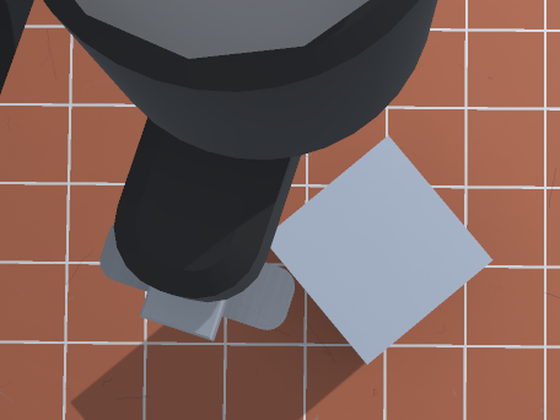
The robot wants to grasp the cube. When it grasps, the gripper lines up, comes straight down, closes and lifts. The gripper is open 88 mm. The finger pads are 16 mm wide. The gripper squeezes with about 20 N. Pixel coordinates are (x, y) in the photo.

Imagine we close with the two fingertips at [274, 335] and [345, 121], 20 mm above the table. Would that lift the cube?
No
